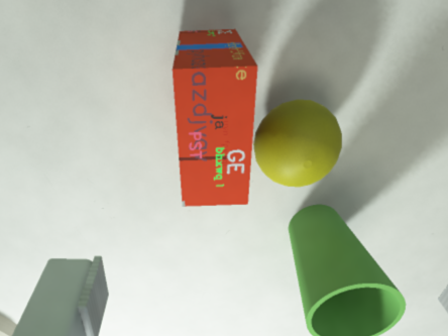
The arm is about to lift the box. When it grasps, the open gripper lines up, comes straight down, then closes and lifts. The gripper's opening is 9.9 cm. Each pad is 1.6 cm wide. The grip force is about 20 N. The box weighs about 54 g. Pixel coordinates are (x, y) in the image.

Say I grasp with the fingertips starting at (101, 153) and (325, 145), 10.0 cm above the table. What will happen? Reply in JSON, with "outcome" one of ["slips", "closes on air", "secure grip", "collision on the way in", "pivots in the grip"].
{"outcome": "closes on air"}
